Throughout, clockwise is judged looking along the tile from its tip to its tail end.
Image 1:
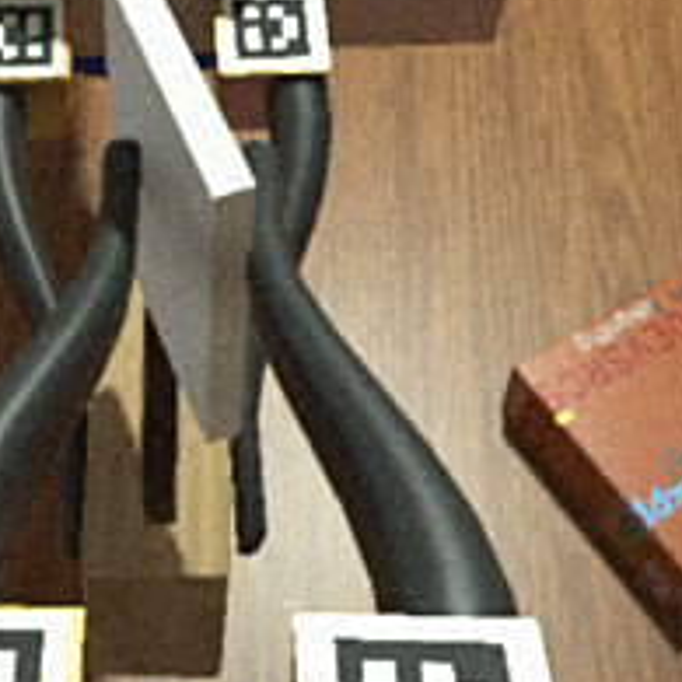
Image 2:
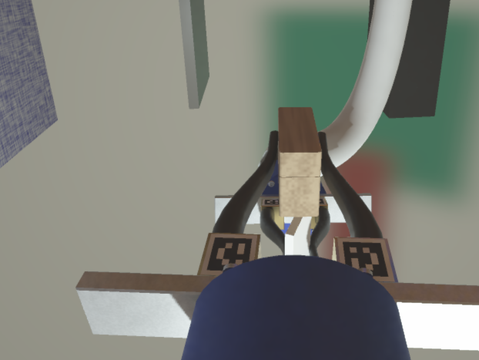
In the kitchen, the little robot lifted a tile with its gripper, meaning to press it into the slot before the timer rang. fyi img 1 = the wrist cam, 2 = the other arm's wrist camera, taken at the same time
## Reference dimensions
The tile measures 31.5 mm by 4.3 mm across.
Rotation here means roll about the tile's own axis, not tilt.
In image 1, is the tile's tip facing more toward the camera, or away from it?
Away

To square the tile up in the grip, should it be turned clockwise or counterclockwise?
Counterclockwise
